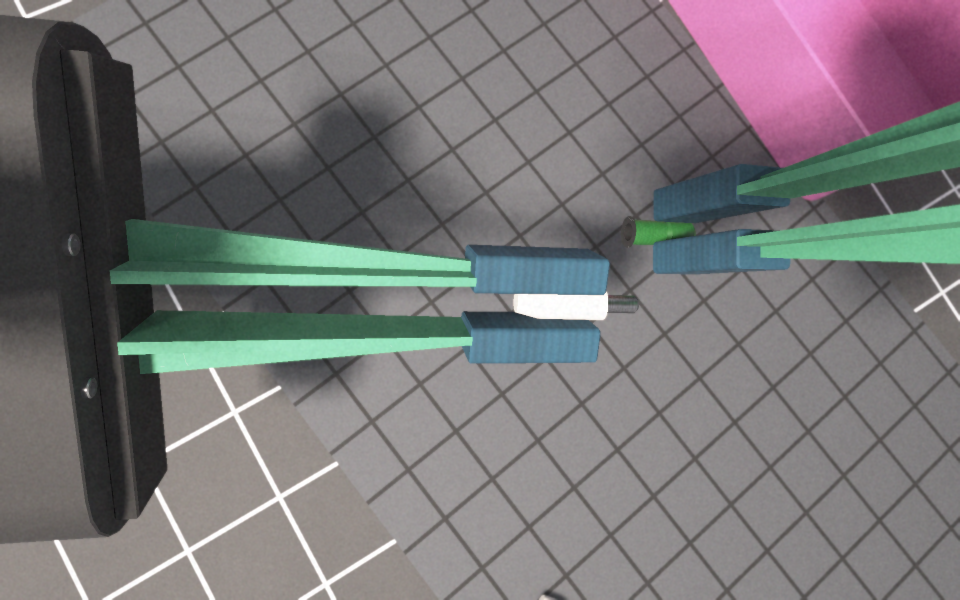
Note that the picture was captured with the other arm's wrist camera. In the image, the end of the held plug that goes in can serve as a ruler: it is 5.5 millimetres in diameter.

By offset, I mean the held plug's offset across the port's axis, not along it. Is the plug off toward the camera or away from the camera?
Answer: toward the camera
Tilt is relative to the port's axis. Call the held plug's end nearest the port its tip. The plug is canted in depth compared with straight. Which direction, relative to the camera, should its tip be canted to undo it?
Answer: Away from the camera
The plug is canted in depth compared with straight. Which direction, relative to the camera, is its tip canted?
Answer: Toward the camera
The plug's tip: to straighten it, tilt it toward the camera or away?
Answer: Away, by 5°.
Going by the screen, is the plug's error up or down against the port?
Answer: The error is down on the screen.
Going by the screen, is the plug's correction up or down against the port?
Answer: The correction is up on the screen.
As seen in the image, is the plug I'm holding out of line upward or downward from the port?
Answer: downward
